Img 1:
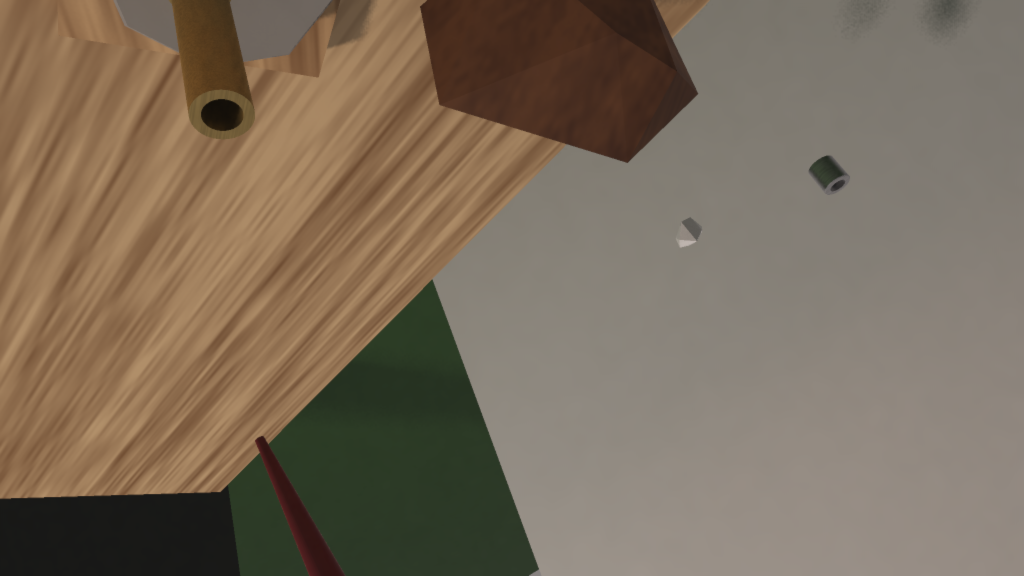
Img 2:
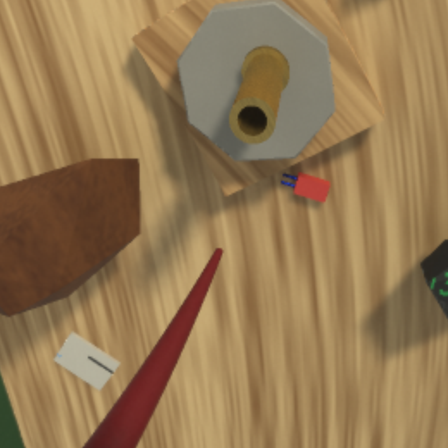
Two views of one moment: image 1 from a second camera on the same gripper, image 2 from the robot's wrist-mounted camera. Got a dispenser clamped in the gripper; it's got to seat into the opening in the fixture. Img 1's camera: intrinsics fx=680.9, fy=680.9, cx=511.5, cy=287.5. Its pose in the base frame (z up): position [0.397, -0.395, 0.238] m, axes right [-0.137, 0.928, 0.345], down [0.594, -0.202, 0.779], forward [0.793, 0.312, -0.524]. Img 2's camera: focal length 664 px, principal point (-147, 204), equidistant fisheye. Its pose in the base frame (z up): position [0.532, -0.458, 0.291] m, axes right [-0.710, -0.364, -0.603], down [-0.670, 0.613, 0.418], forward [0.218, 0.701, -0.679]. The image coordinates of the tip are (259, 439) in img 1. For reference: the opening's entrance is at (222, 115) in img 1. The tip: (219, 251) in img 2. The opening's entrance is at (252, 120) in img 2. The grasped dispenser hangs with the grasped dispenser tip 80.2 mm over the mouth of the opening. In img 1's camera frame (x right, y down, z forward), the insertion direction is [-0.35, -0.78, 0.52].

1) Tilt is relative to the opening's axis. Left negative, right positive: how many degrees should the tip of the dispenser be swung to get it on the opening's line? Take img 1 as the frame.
14°

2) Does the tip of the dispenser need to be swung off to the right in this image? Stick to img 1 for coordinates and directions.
Yes.
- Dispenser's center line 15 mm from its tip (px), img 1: (298, 518)
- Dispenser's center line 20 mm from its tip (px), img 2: (179, 329)
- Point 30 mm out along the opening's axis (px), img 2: (240, 159)
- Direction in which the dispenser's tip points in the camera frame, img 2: [0.65, -0.57, 0.50]
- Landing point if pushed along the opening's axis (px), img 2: (260, 112)
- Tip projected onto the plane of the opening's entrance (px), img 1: (205, 116)

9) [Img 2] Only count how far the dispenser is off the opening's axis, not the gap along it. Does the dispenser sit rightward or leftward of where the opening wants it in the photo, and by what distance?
Rightward, 1.7 mm

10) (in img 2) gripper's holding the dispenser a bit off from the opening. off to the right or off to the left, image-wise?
to the right
